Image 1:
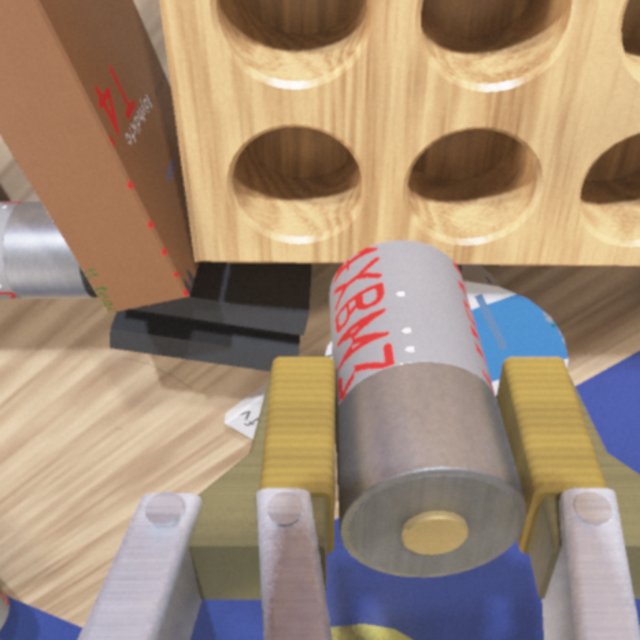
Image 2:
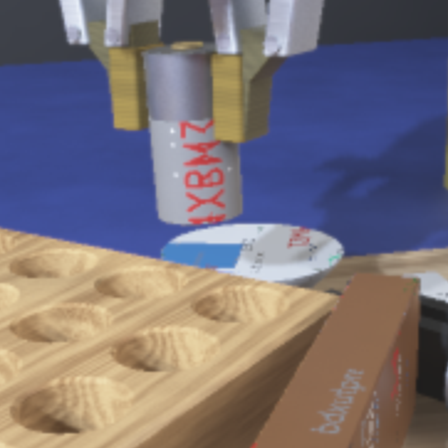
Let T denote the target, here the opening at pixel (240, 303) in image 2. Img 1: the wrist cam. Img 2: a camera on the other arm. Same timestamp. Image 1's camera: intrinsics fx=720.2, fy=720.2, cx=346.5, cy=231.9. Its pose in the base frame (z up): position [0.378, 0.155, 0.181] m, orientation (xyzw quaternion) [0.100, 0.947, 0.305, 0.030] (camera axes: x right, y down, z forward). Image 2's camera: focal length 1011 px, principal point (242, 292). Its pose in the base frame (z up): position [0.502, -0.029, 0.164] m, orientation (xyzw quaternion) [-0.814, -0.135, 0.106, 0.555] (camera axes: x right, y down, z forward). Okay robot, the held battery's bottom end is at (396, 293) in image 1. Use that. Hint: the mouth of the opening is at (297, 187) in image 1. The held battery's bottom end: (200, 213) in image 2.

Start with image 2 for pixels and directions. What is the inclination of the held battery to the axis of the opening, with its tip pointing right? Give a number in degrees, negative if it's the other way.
2
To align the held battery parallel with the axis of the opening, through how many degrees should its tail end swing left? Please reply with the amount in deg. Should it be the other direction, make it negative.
-2
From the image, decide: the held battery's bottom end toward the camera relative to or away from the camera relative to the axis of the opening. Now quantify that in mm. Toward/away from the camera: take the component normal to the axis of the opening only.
20 mm away
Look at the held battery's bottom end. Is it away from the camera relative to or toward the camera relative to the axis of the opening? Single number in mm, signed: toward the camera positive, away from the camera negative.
-20
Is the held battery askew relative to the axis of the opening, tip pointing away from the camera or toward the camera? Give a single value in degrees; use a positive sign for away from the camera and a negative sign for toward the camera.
-1
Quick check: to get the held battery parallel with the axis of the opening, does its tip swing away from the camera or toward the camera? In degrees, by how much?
1° away
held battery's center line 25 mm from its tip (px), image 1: (411, 390)
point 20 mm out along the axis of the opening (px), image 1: (291, 243)
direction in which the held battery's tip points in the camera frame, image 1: [-0.05, -0.58, 0.81]
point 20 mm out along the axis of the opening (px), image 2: (238, 239)
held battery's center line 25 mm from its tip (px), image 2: (194, 133)
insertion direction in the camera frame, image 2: [0.02, 0.93, 0.36]
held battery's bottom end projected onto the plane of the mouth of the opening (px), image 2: (203, 281)
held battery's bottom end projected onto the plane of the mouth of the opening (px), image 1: (390, 226)
